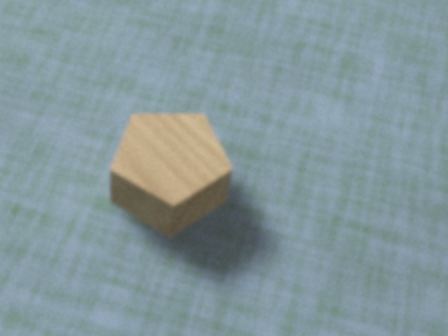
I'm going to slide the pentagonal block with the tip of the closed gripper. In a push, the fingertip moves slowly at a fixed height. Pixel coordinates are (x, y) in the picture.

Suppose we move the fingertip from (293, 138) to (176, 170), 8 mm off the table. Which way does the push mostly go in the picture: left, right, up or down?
left

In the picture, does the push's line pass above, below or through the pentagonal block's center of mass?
Through it

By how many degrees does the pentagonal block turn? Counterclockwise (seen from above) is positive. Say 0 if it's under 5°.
0
